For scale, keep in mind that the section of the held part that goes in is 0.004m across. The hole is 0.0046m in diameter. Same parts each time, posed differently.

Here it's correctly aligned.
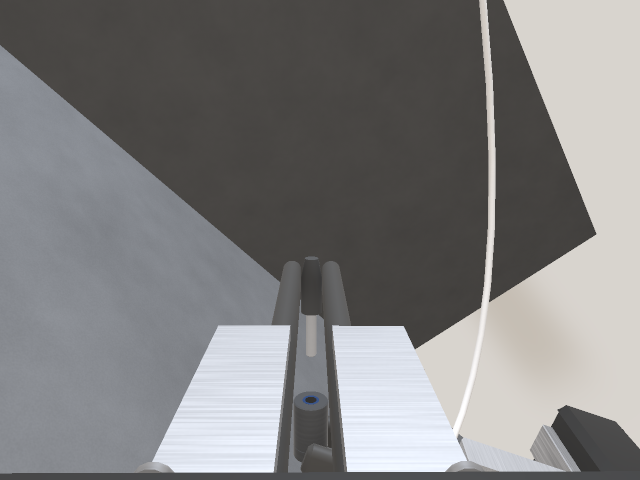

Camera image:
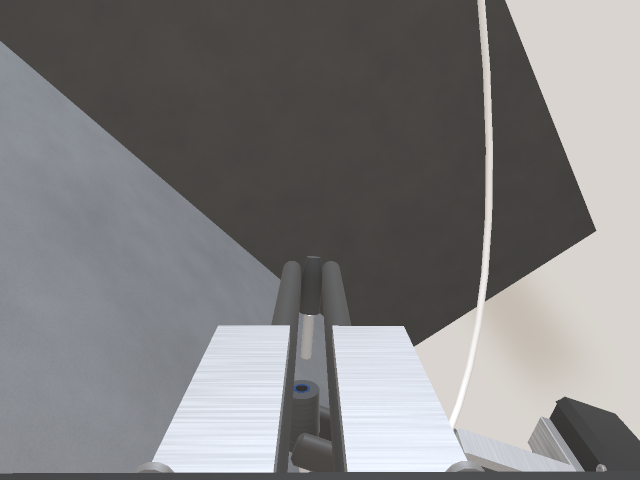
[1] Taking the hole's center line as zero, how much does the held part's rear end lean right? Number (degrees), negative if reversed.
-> 4
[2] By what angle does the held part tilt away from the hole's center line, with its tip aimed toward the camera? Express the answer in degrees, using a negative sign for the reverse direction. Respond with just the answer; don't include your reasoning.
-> 7
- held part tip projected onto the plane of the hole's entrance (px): [305, 388]

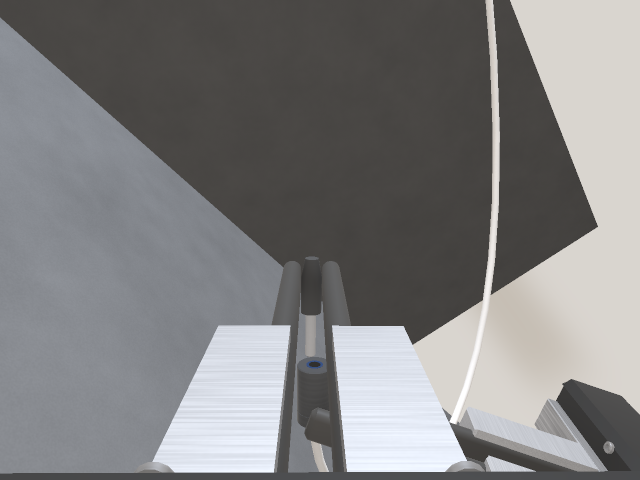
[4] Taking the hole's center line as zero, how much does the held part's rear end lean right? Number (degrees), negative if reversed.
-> 1
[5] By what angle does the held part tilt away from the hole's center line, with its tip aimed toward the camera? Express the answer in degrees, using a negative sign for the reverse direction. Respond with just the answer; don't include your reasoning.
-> 0
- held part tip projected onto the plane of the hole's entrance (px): [310, 365]

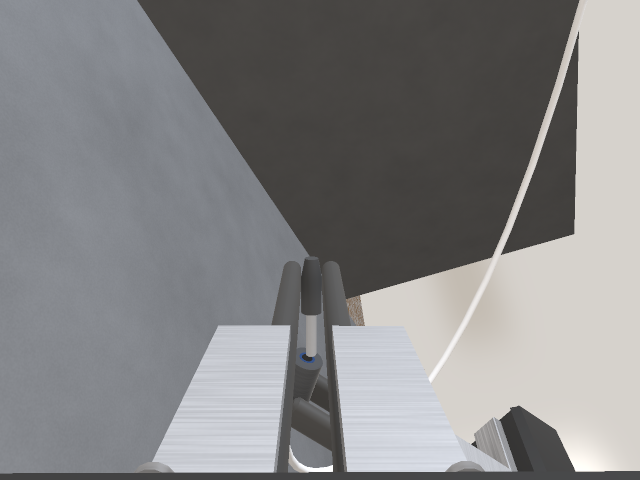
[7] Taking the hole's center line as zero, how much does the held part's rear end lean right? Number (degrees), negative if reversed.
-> -18
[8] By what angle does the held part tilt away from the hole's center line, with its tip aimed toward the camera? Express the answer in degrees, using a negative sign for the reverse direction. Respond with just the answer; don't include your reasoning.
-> 8
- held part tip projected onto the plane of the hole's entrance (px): [305, 371]

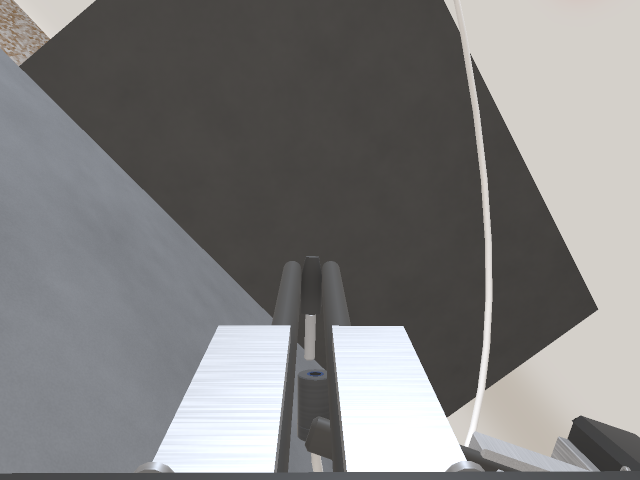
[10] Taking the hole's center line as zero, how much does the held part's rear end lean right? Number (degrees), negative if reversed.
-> 1
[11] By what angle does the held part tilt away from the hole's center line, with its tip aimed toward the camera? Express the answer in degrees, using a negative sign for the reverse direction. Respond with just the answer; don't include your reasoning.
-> -3
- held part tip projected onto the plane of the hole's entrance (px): [309, 377]

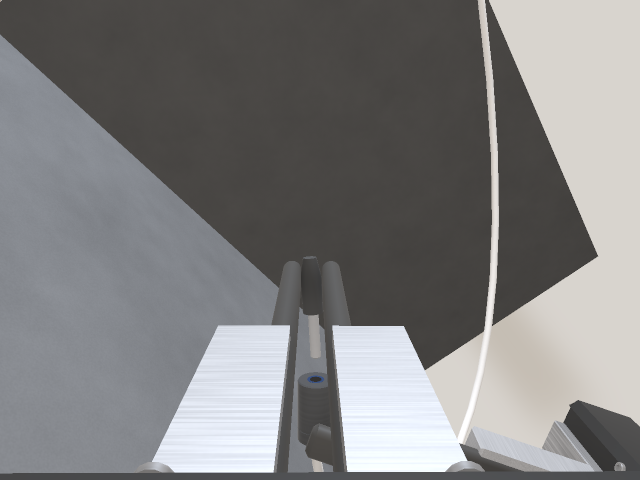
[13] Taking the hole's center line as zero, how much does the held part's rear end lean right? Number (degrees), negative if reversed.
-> -4
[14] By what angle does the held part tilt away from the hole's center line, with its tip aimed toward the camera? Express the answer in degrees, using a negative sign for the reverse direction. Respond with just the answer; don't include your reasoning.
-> 0
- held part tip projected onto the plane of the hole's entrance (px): [315, 378]
